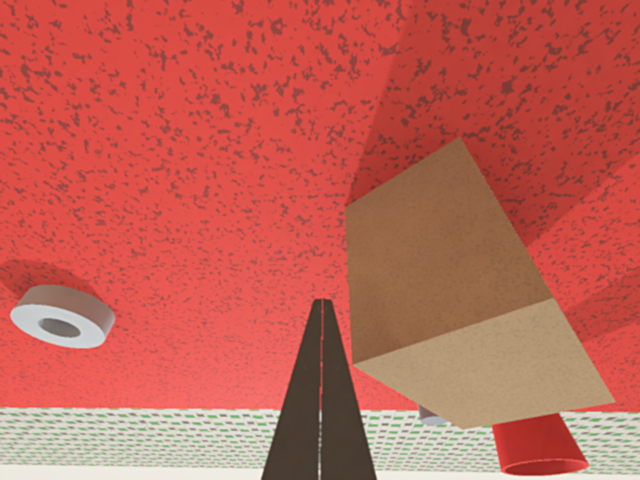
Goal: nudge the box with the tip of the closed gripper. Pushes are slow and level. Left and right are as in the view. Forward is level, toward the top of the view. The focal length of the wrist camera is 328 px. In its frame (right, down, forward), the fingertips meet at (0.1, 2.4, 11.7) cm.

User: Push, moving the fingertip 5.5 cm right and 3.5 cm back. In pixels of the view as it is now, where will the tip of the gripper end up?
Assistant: (449, 355)

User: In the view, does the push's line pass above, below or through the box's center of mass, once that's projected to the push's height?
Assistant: Through it

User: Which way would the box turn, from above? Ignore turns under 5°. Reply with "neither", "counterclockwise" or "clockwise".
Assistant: neither
